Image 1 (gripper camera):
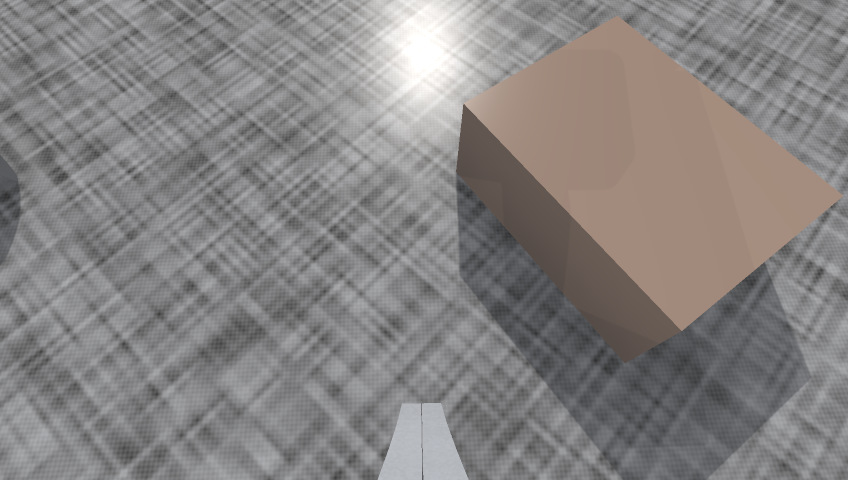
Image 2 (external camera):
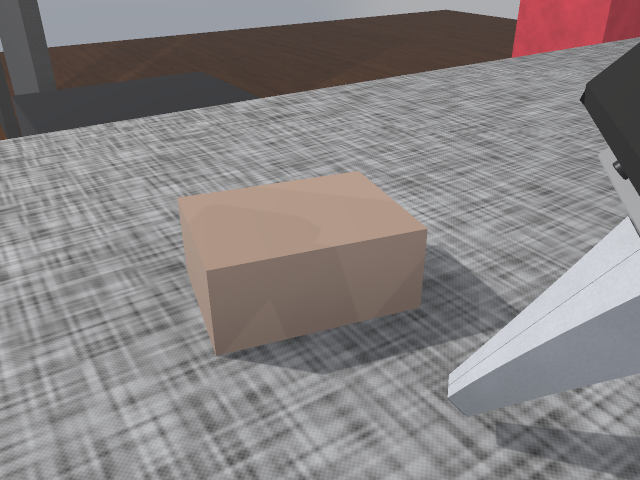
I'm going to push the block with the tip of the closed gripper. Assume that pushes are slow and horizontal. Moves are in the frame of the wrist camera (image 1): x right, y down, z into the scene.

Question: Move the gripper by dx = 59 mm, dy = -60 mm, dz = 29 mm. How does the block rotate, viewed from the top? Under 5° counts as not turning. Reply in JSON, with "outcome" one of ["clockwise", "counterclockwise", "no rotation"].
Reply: {"outcome": "no rotation"}
